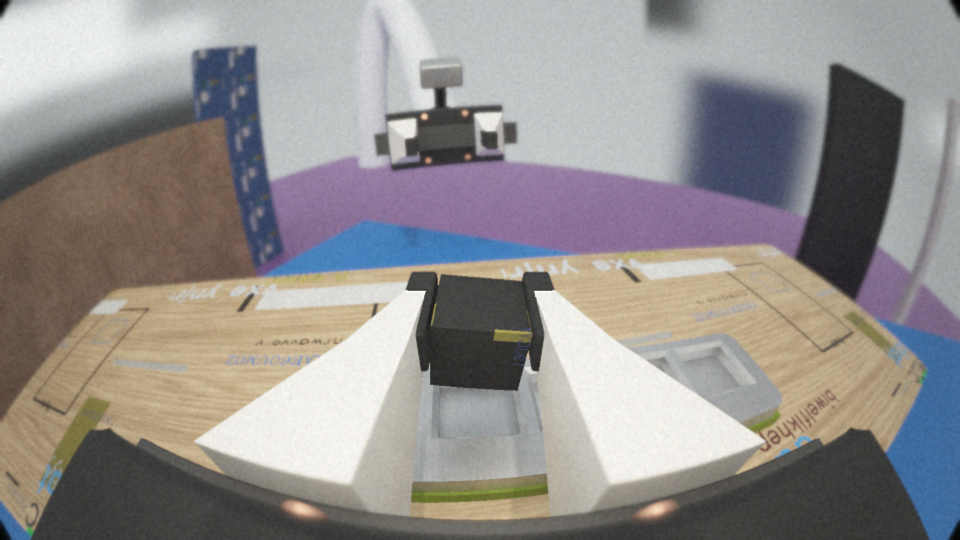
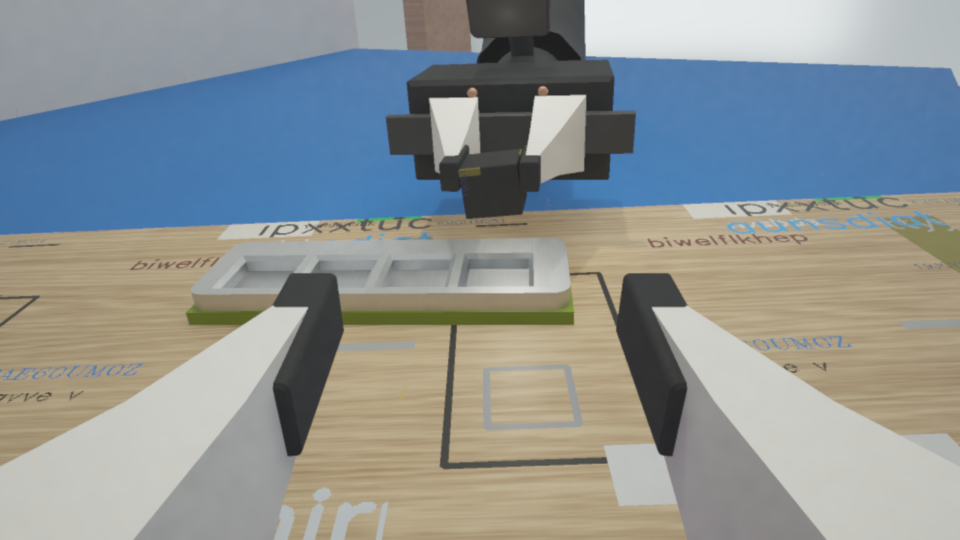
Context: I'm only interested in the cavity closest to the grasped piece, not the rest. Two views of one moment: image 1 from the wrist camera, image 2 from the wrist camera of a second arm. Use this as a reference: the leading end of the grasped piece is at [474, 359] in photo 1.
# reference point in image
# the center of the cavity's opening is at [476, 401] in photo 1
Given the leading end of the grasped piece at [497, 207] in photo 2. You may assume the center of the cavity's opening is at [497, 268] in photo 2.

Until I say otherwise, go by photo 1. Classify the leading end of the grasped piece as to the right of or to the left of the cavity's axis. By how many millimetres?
1 mm left

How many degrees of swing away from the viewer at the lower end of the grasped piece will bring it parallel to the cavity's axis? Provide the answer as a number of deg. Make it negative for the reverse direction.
-2

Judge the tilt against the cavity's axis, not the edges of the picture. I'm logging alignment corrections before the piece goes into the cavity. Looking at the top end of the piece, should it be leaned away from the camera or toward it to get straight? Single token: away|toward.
away

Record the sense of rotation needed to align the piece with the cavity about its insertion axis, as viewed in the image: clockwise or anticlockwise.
anticlockwise

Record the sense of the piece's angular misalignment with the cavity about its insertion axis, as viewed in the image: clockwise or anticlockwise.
clockwise

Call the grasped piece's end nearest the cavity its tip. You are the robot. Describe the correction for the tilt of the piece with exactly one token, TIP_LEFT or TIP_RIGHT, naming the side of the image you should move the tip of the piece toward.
TIP_RIGHT

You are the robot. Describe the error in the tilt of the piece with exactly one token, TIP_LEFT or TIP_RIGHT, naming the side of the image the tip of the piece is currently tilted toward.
TIP_LEFT

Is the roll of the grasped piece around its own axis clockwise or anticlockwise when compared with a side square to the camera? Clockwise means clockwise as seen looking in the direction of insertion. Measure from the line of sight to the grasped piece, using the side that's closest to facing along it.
Anticlockwise

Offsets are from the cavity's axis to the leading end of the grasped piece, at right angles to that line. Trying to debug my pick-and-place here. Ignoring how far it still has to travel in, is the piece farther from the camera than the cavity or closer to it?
Closer

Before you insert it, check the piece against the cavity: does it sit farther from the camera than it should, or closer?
Closer

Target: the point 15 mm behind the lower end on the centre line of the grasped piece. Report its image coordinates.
[479, 318]

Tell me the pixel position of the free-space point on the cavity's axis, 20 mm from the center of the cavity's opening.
[476, 360]

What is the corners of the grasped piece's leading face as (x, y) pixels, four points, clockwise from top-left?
[438, 330], [511, 335], [517, 391], [430, 385]

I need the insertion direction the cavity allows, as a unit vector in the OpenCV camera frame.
[0.00, 0.88, 0.47]

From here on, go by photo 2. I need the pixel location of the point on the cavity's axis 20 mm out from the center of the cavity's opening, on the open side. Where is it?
[495, 225]

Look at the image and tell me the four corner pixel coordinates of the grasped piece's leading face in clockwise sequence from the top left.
[475, 200], [527, 196], [522, 215], [466, 219]

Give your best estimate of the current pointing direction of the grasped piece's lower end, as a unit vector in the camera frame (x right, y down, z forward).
[0.14, 0.90, 0.42]

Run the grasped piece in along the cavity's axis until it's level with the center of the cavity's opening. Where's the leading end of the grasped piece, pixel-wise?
[499, 262]

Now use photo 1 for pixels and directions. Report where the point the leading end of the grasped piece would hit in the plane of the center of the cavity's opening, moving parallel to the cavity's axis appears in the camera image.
[475, 413]

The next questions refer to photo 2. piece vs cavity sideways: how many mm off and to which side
1 mm, right

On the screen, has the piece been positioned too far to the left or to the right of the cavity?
It has been positioned too far to the right.
